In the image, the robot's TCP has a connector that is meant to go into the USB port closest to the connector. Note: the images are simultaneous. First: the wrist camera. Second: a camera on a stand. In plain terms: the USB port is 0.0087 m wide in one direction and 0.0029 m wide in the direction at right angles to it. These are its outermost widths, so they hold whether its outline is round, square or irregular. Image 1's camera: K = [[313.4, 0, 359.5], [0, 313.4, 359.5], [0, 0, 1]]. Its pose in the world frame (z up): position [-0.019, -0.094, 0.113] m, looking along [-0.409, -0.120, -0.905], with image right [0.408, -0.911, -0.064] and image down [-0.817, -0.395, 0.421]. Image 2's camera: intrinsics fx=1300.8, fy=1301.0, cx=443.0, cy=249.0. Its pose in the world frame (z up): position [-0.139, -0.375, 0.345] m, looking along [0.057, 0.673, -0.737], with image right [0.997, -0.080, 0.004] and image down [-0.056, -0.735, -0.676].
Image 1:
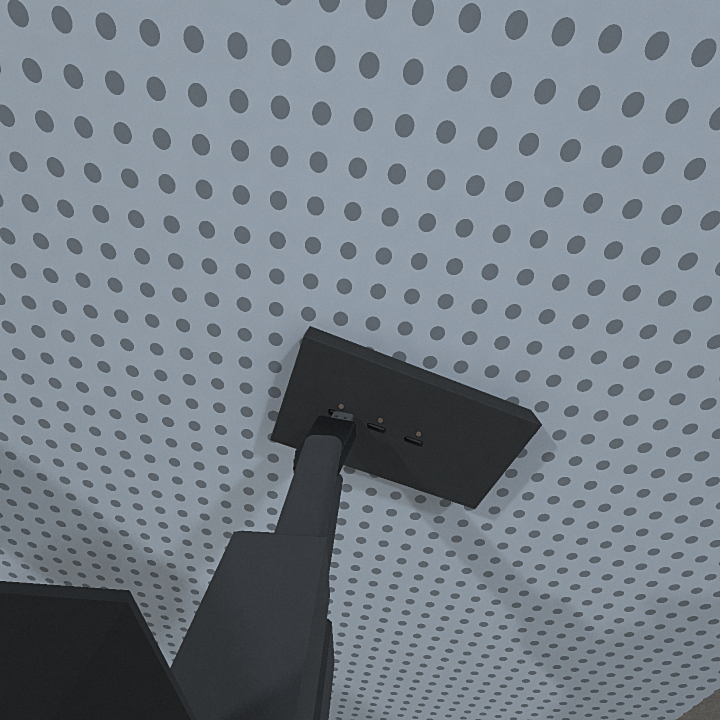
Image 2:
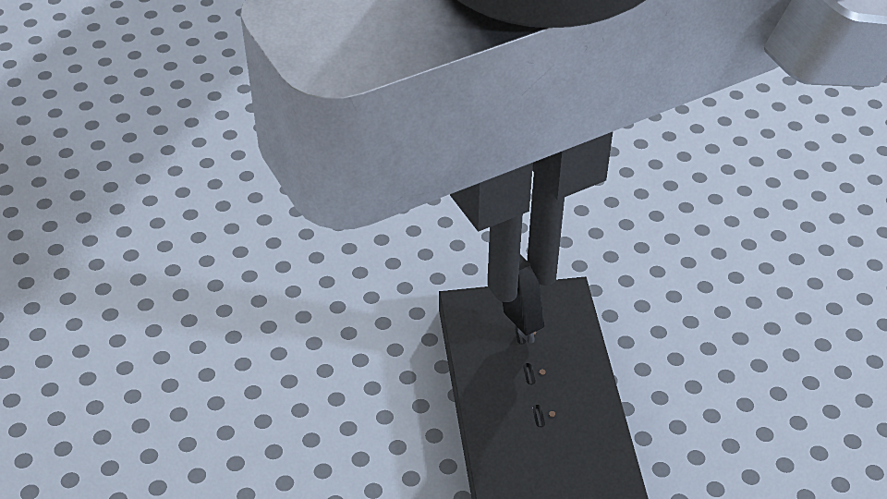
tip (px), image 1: (343, 414)
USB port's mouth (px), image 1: (337, 414)
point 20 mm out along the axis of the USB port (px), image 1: (330, 448)
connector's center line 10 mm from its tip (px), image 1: (334, 430)
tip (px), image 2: (526, 336)
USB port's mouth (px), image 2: (520, 334)
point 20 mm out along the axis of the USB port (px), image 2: (523, 294)
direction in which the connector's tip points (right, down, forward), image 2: [0.14, 0.79, 0.60]
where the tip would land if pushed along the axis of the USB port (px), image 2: (526, 338)
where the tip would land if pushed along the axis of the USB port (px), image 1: (344, 413)

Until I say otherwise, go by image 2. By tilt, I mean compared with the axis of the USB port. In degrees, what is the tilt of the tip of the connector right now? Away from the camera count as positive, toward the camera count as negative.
-9°

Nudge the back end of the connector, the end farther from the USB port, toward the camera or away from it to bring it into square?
Toward the camera

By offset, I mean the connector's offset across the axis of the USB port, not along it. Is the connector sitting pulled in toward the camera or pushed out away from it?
Pulled in toward the camera, 1.7 mm.

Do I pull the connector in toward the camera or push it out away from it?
Push it out away from the camera, 1.7 mm.

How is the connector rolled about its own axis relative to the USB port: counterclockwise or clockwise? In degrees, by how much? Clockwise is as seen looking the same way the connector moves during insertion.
counterclockwise, 21°

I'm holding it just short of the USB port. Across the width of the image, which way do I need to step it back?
To the left.

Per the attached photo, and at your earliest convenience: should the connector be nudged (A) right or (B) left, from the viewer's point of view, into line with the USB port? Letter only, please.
B

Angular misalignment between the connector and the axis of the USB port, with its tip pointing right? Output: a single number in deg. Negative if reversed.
9

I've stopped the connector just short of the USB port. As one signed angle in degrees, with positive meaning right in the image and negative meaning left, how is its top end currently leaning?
-9°

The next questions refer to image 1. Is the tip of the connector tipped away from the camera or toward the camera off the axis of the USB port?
toward

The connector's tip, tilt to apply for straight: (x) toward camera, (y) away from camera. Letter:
y

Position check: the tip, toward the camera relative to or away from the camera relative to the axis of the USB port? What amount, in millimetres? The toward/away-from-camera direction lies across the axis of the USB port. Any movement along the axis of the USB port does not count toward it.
toward, 1.2 mm

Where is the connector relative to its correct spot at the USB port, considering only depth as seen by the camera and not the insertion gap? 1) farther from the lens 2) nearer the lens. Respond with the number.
2
